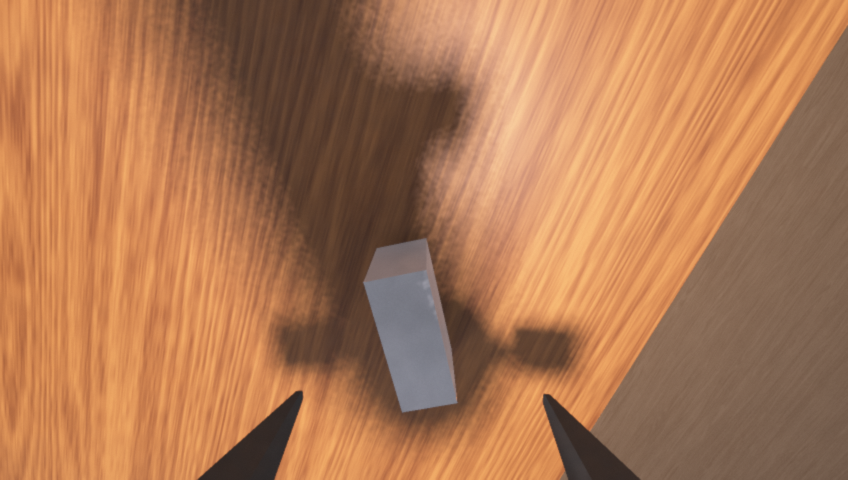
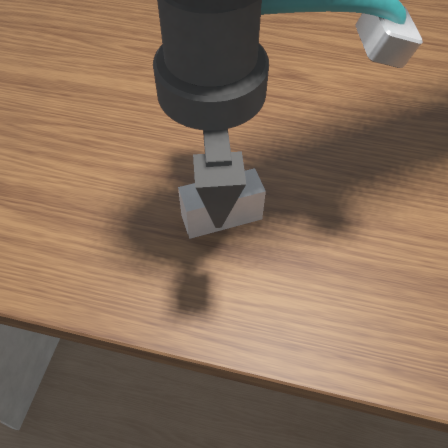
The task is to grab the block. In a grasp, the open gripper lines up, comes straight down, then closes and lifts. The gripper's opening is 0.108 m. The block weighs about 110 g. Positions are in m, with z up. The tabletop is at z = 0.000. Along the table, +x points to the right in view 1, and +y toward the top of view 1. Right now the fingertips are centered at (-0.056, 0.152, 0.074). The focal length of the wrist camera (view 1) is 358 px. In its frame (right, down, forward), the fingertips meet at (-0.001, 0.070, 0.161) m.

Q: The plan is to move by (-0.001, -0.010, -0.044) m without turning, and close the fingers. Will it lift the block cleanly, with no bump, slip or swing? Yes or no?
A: Yes

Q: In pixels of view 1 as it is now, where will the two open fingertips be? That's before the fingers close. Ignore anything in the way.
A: (327, 352) and (515, 355)

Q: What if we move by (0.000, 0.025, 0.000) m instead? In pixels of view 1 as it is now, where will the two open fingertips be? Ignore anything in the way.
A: (296, 347) and (548, 350)
